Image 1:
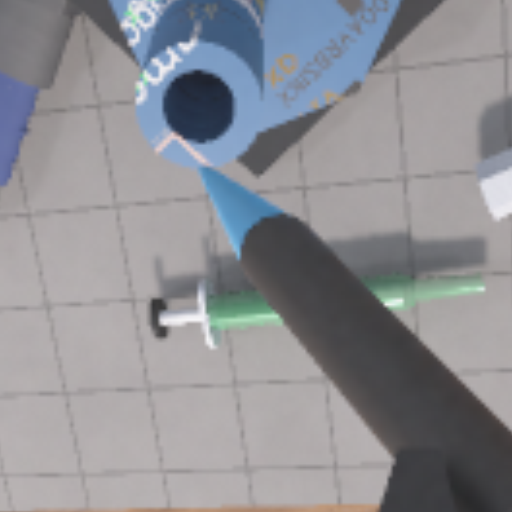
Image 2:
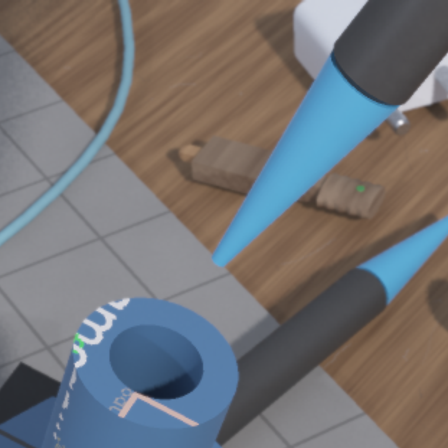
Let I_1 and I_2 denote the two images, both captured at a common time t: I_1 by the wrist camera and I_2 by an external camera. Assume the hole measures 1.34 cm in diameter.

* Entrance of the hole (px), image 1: [199, 107]
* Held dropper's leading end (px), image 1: [204, 170]
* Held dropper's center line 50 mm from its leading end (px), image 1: [319, 299]
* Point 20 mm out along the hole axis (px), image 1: [192, 147]
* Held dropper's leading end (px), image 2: [218, 260]
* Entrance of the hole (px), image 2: [156, 361]
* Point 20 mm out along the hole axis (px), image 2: [190, 266]
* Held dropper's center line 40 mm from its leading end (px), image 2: [400, 35]
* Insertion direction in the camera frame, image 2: [-0.31, 0.63, 0.72]
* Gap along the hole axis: 23.6 mm
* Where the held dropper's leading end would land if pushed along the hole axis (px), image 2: [176, 373]
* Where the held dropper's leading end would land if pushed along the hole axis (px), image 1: [210, 120]
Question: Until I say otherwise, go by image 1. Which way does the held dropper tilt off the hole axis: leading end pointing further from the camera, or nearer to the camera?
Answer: Further
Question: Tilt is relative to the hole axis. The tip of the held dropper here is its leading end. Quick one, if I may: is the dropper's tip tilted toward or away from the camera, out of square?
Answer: Away
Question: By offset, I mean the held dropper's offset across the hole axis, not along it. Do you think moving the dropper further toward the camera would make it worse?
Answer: No
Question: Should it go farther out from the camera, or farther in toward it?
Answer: Farther in toward the camera, 2.1 mm.
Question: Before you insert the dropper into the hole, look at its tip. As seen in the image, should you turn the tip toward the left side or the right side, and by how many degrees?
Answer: The right side, 20.0 degrees
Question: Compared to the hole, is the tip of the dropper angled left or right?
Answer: Left.
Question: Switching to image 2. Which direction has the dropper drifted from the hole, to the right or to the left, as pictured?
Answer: It has drifted to the right.
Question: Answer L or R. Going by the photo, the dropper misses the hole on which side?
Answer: R
